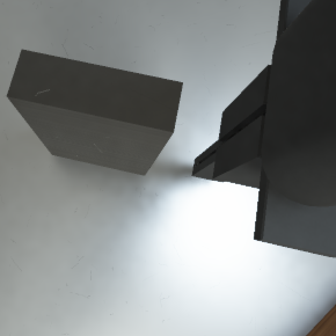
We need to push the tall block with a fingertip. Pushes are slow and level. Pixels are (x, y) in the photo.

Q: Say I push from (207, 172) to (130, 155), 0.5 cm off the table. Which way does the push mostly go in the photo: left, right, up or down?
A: left

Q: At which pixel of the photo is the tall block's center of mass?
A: (99, 128)

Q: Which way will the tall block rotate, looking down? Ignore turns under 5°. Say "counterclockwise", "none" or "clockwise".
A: none
